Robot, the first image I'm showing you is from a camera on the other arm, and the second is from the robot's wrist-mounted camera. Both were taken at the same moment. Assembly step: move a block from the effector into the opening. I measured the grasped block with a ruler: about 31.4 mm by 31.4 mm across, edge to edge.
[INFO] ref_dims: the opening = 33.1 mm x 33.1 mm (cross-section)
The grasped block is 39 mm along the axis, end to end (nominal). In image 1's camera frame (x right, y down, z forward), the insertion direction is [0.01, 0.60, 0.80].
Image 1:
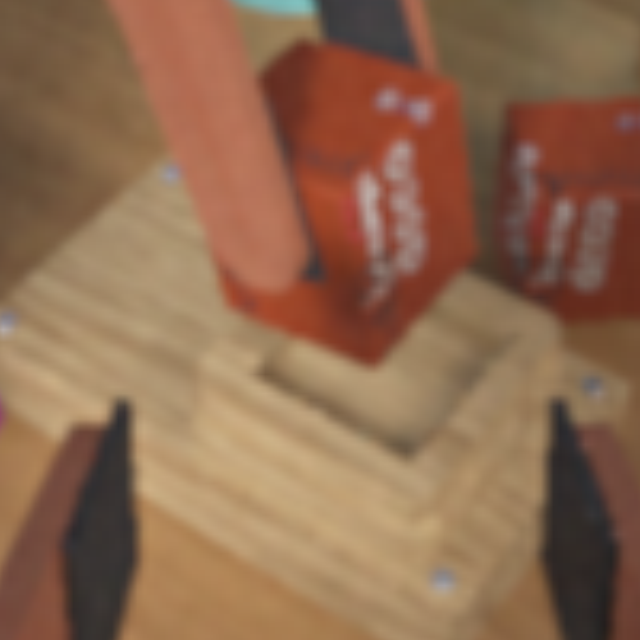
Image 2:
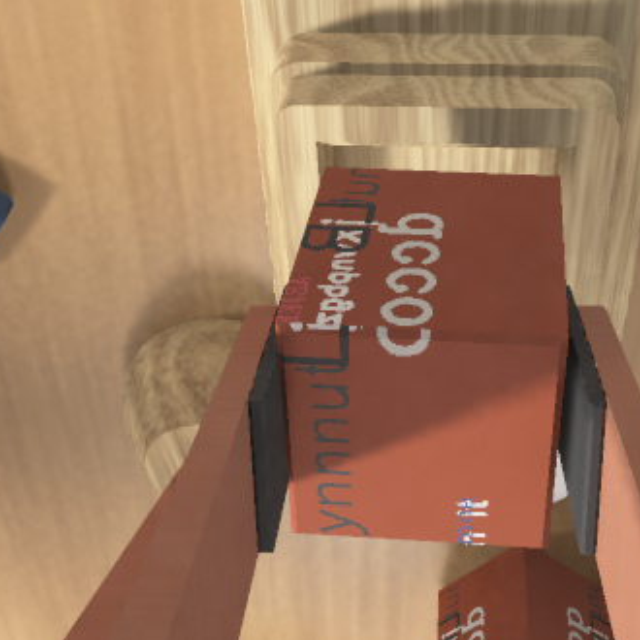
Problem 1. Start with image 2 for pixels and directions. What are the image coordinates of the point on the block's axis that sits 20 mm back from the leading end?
(430, 350)
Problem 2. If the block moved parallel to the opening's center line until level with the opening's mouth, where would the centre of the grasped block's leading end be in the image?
(442, 213)
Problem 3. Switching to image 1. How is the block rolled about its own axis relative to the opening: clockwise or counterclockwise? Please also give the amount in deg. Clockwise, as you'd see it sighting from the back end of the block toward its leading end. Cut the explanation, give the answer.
0°
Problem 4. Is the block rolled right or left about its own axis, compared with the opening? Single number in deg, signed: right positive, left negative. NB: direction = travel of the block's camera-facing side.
0
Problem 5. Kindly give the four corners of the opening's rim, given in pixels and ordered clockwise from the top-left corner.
(358, 255), (508, 331), (407, 451), (251, 365)
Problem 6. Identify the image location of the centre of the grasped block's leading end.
(352, 284)
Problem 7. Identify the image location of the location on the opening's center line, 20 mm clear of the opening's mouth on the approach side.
(383, 270)
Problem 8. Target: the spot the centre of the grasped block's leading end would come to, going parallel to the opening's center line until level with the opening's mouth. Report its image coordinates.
(352, 334)
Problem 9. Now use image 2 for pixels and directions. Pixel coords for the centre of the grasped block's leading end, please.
(440, 268)
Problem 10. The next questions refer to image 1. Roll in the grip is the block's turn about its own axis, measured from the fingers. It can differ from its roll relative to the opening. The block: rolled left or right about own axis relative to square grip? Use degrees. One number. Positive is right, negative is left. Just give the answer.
0
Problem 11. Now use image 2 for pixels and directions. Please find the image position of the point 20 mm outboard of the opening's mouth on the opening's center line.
(441, 333)
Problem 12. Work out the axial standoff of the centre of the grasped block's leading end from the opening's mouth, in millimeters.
13.0 mm
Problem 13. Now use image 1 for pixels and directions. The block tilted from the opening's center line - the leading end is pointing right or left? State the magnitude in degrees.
right, 8°
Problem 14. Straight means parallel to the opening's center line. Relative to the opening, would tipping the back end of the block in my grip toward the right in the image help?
Yes
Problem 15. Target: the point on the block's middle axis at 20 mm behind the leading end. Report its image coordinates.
(335, 198)
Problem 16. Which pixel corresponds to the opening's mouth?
(381, 348)
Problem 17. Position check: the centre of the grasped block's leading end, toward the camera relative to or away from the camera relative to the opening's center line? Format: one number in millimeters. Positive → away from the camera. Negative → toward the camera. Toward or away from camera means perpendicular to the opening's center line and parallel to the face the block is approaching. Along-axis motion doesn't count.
3.1
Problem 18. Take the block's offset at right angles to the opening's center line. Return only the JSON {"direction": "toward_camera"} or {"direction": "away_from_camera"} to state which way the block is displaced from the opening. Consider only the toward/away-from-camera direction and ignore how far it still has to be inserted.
{"direction": "away_from_camera"}
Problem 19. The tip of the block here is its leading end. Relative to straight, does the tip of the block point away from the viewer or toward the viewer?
toward
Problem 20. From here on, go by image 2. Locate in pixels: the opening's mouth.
(444, 245)
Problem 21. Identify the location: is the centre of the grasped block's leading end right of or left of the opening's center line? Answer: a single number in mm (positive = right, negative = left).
-0.5
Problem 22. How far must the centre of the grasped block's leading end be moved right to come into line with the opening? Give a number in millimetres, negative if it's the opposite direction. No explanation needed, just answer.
0.5
